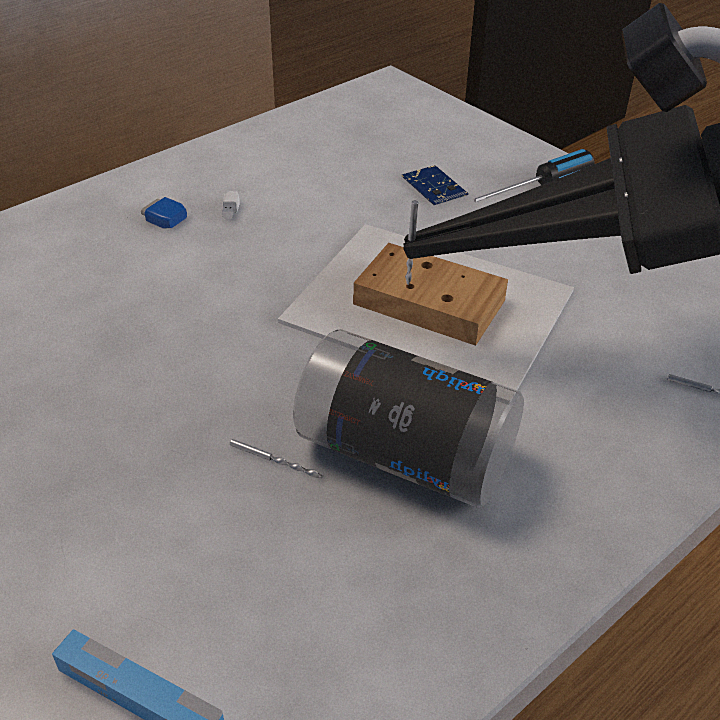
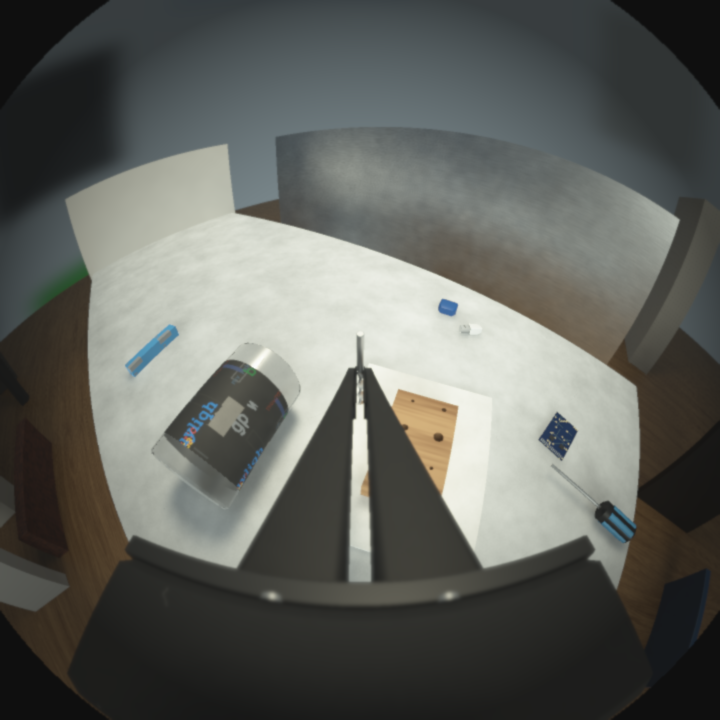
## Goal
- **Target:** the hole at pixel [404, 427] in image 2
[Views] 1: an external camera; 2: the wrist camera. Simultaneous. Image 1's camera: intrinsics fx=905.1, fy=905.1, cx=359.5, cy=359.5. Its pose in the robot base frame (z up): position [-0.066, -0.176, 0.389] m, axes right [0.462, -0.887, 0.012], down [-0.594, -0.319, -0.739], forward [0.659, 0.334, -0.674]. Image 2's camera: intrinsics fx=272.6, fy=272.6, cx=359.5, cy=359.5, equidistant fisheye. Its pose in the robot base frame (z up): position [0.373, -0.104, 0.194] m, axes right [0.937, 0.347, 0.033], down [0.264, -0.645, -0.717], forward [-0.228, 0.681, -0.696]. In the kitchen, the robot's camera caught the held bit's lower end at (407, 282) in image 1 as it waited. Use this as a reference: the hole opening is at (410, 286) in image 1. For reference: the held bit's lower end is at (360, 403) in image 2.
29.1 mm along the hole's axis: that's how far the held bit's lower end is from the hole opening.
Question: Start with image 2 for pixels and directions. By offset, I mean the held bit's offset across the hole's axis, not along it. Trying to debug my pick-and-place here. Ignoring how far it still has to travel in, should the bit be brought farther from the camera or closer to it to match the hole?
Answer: Farther

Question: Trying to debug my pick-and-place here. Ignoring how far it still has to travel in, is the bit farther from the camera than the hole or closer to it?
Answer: Closer

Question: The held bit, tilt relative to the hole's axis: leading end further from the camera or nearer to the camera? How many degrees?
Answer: further, 2 deg

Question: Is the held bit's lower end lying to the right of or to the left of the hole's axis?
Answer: left

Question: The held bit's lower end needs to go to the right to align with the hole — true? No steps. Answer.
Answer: yes

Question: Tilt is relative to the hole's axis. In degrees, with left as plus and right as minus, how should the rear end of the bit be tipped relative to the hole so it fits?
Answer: -2°

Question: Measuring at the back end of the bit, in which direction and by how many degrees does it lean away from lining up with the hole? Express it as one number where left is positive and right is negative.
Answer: +2°

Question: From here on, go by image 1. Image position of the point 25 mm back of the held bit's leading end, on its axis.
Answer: (410, 249)

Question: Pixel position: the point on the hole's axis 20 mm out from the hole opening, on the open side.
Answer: (411, 261)

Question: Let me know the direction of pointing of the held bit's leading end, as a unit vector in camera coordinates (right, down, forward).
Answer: [-0.03, 0.71, 0.70]

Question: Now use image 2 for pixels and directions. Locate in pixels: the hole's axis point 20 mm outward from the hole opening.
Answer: (409, 412)

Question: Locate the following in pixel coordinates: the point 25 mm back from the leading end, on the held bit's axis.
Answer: (360, 378)

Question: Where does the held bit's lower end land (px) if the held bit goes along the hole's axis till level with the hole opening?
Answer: (358, 427)

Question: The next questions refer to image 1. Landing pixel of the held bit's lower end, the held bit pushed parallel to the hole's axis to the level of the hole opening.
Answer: (405, 319)
